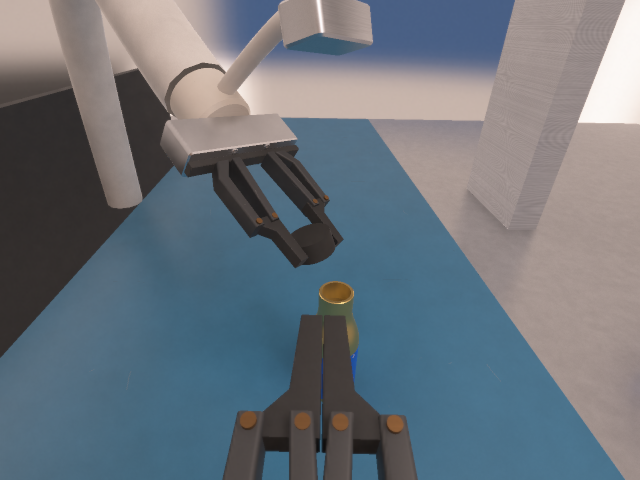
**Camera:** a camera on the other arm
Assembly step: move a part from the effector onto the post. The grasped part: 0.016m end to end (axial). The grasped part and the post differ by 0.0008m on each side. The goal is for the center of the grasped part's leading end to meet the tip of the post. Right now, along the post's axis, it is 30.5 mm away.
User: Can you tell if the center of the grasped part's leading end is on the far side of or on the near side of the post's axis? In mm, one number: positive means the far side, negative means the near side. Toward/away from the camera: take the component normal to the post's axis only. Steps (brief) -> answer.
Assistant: Bottom at [314, 252], post at [336, 291]
Gap along the axis ≈ 30.5 mm
Pushed straight on, it lands at [313, 282]
Its miss has a component of 7.7 px to the far side
Scale that way ≈ 0.77 px/mm
Offset = 7.7 / 0.77 = 10.0 mm
=> 10.0

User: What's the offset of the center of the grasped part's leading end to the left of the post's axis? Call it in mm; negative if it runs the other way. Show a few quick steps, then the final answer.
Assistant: Bottom at [314, 252], post at [336, 291]
Gap along the axis ≈ 30.5 mm
Pushed straight on, it lands at [313, 282]
Its miss has a component of 23.2 px left
Scale that way ≈ 1.22 px/mm
Offset = 23.2 / 1.22 = 19.0 mm
=> 19.0

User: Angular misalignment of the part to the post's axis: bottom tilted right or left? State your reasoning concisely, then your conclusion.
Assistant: Bottom at [314, 252]
10 mm back along its center line: [310, 241]
If it were straight, that would be at [314, 241]
The difference has a component of 4.1 px left
At about 1.29 px/mm, that's 4.1 / 1.29 = 3.2 mm
Its top leans asin(3.2 / 10) = 19° that way, so its bottom points right
=> right

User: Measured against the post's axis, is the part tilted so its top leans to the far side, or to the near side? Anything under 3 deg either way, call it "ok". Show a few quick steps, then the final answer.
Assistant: Bottom at [314, 252]
10 mm back along its center line: [310, 241]
If it were straight, that would be at [314, 241]
The difference has a component of 0.1 px to the far side
At about 0.67 px/mm, that's 0.1 / 0.67 = 0.1 mm
Its top leans asin(0.1 / 10) = 1° that way, so its bottom points to the near side
=> ok

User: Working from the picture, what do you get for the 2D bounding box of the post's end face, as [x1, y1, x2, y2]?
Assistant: [319, 281, 353, 302]

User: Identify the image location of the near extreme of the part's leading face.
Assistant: [313, 264]

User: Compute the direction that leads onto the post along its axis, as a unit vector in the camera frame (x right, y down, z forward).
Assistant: [-0.03, 0.86, 0.52]
